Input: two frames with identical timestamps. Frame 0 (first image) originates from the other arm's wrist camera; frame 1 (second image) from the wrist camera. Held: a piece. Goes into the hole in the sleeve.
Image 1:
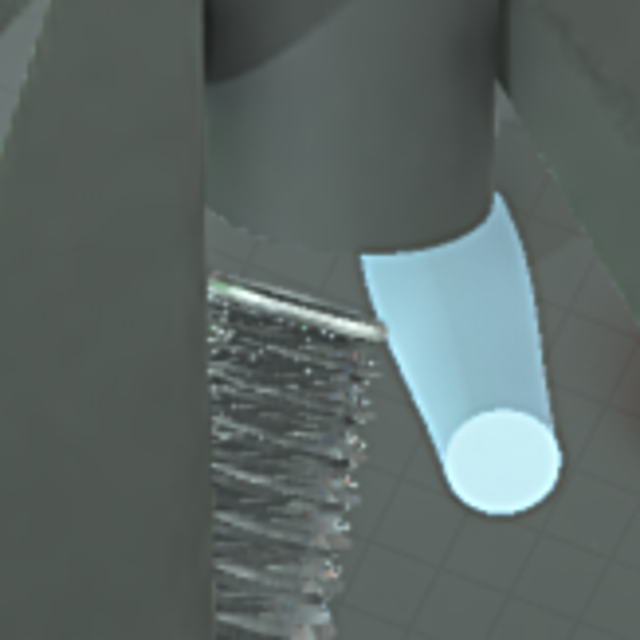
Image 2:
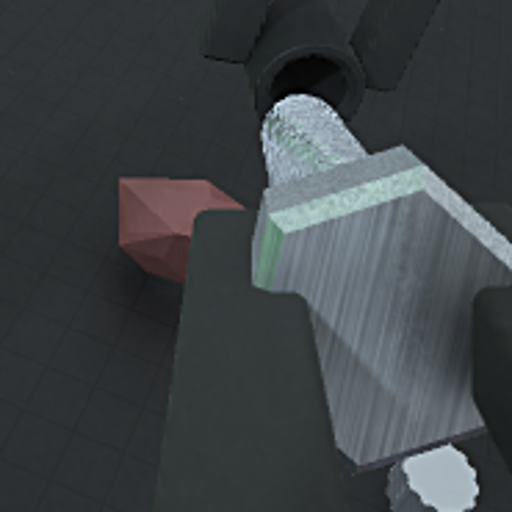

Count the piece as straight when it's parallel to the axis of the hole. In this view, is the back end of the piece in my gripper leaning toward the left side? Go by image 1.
Yes
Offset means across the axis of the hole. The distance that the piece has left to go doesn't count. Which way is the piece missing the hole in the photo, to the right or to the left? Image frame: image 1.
It's missing it to the left.
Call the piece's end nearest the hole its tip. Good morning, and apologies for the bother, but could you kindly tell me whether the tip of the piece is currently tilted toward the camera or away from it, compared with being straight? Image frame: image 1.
Away
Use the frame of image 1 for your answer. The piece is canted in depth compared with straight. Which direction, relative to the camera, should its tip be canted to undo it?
Toward the camera
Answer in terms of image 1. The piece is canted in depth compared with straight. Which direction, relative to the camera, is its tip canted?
Away from the camera
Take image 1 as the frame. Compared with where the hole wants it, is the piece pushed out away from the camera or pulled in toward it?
Pushed out
